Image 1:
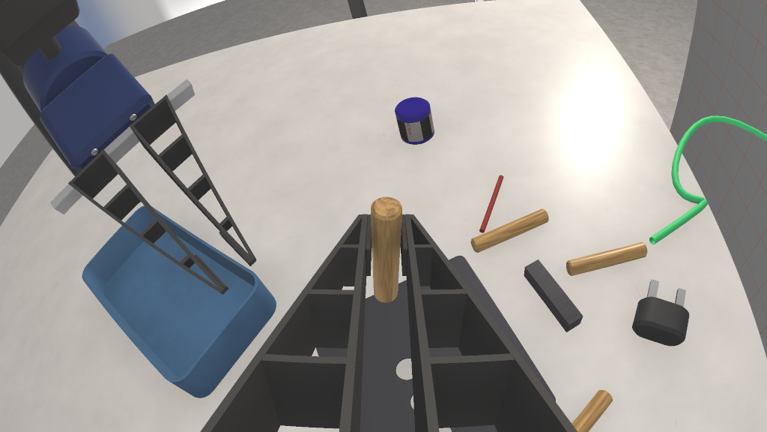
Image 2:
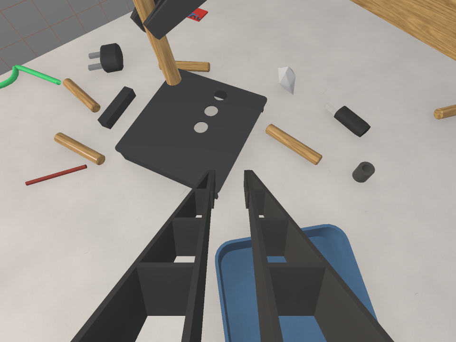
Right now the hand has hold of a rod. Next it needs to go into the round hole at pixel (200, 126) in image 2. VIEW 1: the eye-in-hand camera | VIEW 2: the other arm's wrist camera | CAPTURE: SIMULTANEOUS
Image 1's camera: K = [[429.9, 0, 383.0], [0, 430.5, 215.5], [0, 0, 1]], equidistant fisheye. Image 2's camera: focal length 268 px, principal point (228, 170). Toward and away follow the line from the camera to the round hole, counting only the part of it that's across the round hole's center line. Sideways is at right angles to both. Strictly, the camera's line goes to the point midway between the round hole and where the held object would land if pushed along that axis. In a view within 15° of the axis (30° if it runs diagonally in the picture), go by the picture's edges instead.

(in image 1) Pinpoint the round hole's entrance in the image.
(407, 368)
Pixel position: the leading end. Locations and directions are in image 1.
(385, 293)
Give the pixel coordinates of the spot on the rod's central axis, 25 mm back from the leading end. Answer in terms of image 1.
(386, 265)
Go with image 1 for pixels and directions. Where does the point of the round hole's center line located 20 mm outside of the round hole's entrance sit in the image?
(401, 356)
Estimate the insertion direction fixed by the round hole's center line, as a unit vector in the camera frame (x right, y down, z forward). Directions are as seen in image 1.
[0.21, 0.64, 0.74]
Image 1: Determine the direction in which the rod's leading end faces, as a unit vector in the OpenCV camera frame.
[0.00, 0.64, 0.77]
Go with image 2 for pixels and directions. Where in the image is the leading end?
(174, 81)
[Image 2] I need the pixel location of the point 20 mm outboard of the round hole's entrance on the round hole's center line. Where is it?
(198, 114)
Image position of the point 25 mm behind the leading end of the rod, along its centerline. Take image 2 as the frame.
(163, 52)
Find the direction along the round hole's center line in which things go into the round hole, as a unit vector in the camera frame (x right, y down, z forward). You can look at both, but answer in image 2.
[0.05, 0.45, 0.89]
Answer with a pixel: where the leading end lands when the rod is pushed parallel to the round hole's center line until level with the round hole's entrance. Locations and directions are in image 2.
(190, 133)
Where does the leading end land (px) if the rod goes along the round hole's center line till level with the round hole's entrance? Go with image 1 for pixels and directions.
(408, 349)
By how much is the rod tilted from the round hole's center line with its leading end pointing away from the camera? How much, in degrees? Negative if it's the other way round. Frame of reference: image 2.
-11
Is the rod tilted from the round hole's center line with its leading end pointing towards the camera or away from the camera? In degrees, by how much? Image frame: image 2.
11° towards
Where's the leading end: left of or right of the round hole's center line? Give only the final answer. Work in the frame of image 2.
Left
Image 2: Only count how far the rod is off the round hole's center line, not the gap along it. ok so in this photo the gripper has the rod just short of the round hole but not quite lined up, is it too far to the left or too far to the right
too far to the left
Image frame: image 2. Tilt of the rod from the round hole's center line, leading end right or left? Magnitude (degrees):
4° right
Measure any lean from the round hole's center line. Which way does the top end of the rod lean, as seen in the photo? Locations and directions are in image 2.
Left
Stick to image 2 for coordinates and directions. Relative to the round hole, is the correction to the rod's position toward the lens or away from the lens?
Away from the lens
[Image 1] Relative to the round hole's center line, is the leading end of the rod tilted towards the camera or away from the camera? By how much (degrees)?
6° away
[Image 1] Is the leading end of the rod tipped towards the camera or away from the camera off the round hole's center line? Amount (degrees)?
6° away
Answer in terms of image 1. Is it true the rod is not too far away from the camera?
No
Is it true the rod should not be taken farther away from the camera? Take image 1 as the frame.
Yes
